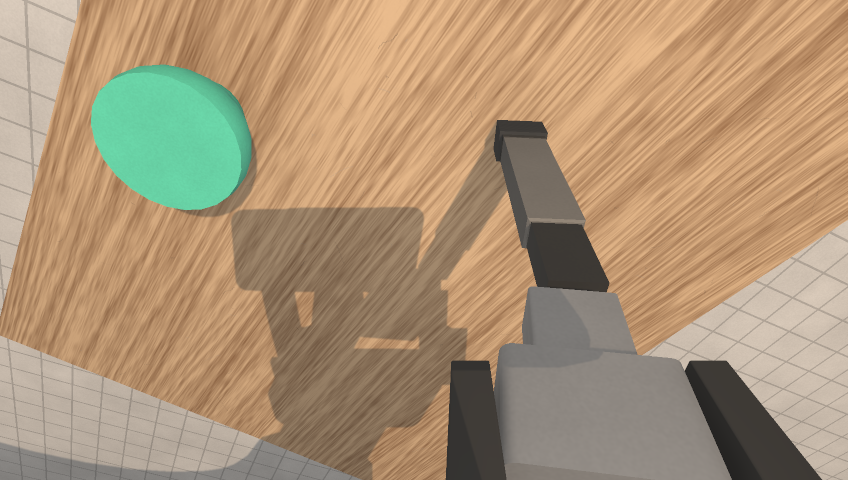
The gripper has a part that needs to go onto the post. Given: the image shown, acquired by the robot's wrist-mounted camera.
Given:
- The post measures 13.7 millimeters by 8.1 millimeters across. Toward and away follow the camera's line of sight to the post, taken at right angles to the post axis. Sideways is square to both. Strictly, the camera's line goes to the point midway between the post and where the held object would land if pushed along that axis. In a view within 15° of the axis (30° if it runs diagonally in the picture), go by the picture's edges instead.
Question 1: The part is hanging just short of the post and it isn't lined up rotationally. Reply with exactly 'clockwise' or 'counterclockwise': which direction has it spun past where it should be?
counterclockwise
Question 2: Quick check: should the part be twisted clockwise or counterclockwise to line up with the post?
clockwise
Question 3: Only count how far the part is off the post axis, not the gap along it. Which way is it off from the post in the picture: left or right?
Left
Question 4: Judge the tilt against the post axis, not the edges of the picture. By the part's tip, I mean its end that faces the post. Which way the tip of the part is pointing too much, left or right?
It points too much to the right.
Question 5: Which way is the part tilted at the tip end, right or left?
Right
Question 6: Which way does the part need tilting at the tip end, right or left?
Left
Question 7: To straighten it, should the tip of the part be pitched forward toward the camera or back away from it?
The tip should be pitched forward toward the camera.
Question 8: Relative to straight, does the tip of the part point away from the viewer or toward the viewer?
away
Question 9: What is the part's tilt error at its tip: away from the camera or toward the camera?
The tip is off by 3° away from the camera.
